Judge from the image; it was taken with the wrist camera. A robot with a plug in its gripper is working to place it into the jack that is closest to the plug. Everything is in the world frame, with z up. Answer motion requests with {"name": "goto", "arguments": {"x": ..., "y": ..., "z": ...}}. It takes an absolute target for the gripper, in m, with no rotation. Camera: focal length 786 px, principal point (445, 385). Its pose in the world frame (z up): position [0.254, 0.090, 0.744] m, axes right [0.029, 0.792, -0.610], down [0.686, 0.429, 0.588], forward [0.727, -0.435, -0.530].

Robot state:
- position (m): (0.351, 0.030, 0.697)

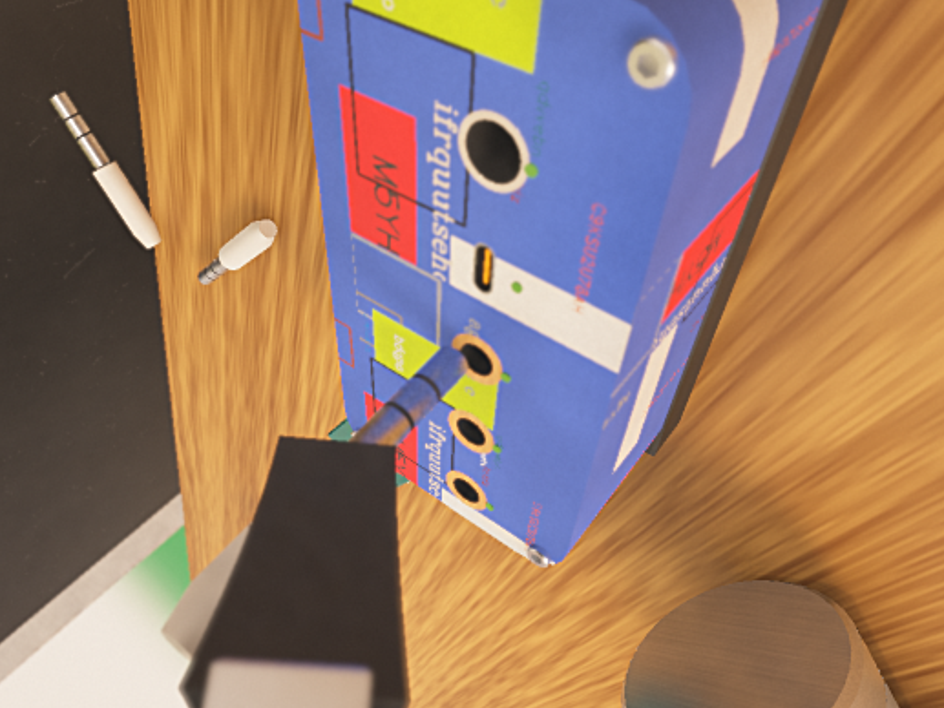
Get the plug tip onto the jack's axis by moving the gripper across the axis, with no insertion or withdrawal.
{"name": "goto", "arguments": {"x": 0.351, "y": 0.033, "z": 0.697}}
